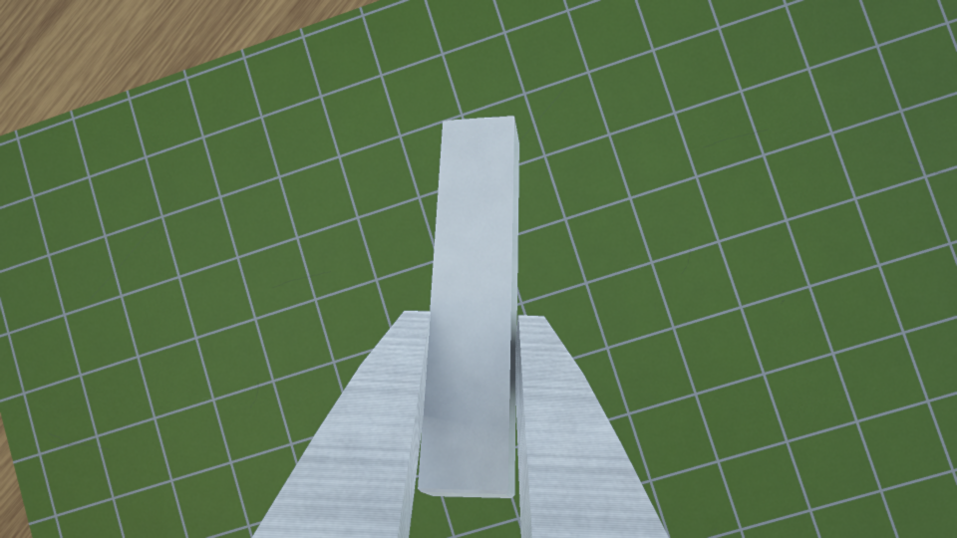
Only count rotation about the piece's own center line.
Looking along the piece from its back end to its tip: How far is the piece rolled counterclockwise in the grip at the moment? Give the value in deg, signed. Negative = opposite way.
10

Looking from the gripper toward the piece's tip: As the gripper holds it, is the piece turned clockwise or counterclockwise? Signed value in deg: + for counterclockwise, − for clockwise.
10

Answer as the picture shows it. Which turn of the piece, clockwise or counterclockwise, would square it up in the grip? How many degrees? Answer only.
10 degrees clockwise

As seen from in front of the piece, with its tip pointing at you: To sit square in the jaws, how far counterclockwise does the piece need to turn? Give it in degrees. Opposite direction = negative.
10
